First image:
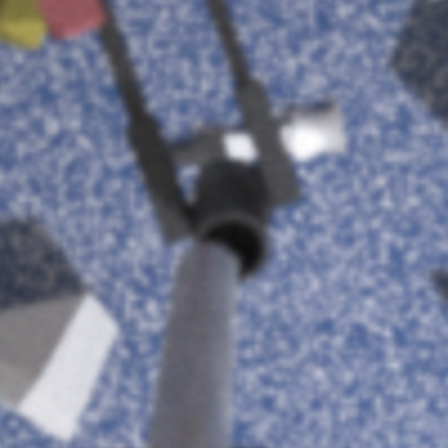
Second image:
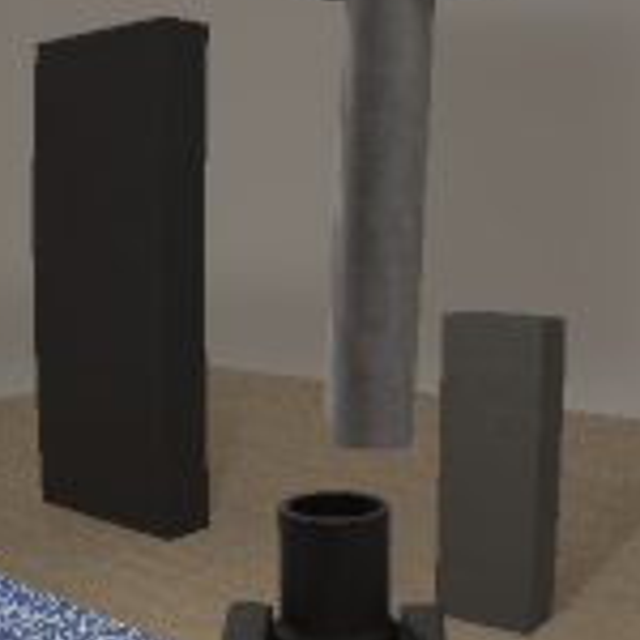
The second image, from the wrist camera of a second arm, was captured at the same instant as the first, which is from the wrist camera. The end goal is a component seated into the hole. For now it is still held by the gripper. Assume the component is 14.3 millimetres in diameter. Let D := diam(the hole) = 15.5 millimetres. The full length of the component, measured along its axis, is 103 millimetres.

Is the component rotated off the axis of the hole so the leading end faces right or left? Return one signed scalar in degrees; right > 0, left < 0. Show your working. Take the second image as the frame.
Leading end at [367, 440]
50 mm back along its center line: [383, 125]
If it were straight, that would be at [369, 124]
The difference has a component of 14.3 px right
At about 6.4 px/mm, that's 14.3 / 6.4 = 2.2 mm
Its tail end leans asin(2.2 / 50) = 3° that way, so its leading end points left
So: -3
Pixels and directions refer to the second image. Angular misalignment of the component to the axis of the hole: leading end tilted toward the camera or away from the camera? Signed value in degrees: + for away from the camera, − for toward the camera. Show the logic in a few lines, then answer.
If it were straight, the component would be seen about 77° from end-on
It's seen about 78° from end-on
Its tail end leans 78 - 77 = 1° away from the camera, so its leading end points toward the camera
So: -1
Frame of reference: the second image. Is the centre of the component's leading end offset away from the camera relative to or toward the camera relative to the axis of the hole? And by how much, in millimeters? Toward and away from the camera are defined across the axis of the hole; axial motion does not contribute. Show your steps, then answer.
The second image: leading end at [367, 440], hole at [334, 505]
The first image: leading end at [206, 271], hole at [231, 249]
Let g be the gap along the axis, d the offset away from the second image's camera, and s the offset to the right in the second image
s ≈ 5.5 mm
In the second image it looks 10.4 mm out along the axis: 0.96 g + 0.28 d = 10.4
In the first image it looks 4.8 mm out along the axis: 0.42 g + 0.85 d + 0.32 s = 4.8
Solving: g = 11.4 mm, d = -2.1 mm
So: 2.1 mm toward
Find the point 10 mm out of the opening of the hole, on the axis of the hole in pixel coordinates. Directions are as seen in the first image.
[232, 268]
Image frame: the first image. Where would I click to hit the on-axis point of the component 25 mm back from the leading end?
[200, 328]
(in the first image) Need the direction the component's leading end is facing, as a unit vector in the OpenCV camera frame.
[0.03, -0.39, 0.92]
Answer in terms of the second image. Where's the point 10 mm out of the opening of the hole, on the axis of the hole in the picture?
[334, 446]
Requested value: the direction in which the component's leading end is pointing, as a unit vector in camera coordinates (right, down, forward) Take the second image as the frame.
[-0.05, 0.99, 0.11]
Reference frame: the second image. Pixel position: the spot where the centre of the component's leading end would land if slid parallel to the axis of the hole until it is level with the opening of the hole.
[367, 509]
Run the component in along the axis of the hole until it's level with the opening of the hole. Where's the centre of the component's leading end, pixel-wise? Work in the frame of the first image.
[206, 249]
